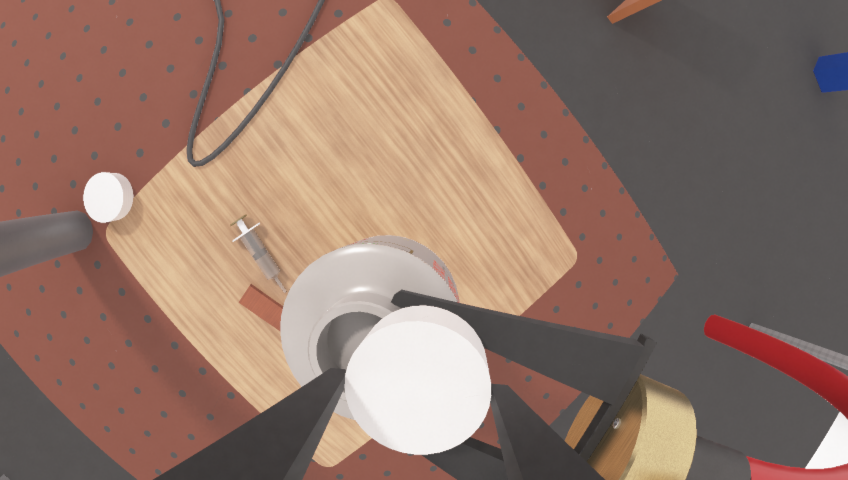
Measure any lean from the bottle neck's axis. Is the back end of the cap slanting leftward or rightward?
It slants leftward.

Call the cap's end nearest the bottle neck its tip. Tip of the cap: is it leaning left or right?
Right.

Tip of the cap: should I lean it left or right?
Left.

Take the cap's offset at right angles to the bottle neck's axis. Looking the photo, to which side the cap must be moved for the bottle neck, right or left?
Left

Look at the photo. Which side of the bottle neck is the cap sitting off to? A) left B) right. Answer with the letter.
B

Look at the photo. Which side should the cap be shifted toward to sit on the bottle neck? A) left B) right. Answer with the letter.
A
